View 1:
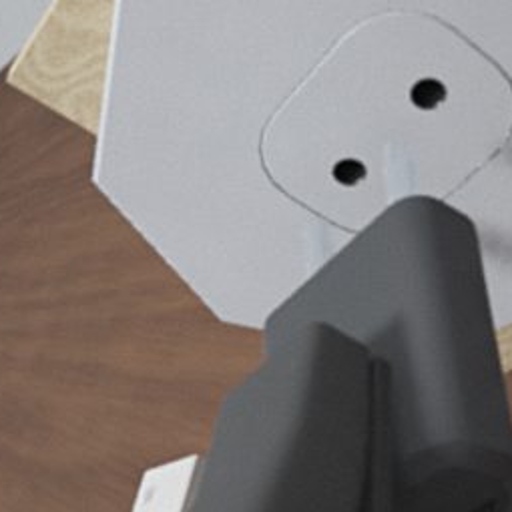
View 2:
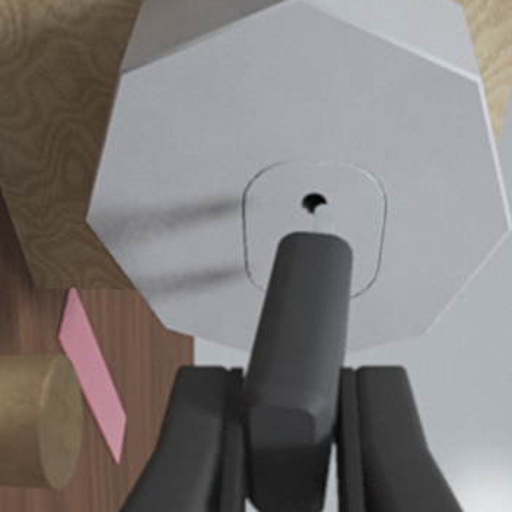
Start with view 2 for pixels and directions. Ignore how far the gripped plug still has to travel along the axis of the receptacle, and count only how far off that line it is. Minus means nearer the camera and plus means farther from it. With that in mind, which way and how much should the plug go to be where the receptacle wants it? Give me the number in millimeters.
+5 mm
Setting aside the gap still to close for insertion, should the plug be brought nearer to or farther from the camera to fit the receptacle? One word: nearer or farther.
farther
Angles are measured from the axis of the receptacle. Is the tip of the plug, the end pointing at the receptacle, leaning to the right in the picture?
Yes
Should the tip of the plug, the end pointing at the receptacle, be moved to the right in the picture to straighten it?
No
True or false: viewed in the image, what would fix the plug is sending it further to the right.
False
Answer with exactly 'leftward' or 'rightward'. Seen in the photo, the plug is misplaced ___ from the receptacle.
rightward
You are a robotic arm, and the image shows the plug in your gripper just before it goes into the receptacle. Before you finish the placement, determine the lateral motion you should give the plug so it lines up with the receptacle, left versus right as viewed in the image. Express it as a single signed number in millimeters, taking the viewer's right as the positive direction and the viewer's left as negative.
-2 mm
